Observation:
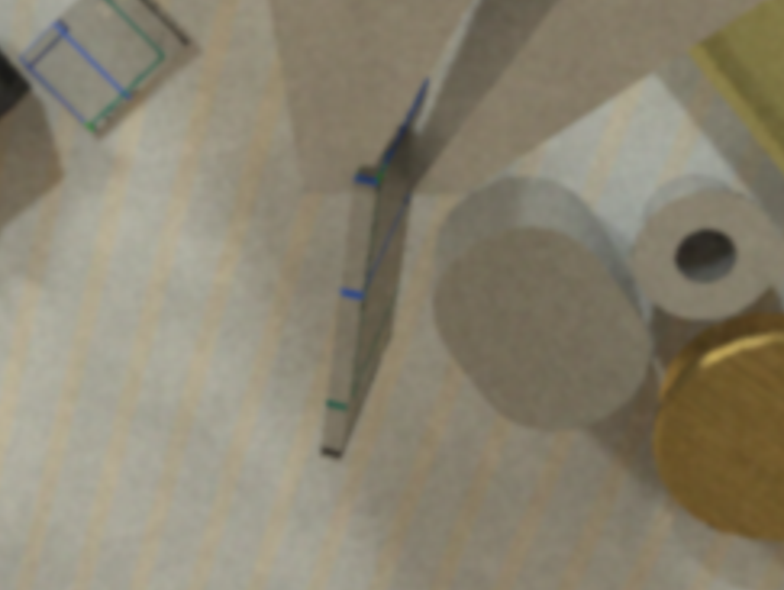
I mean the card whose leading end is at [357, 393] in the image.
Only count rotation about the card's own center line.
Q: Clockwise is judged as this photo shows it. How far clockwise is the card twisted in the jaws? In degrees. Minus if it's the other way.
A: 19

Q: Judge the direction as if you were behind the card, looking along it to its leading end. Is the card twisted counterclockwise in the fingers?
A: No

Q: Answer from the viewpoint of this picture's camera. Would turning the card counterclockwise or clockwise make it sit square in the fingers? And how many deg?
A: Counterclockwise, 19 degrees
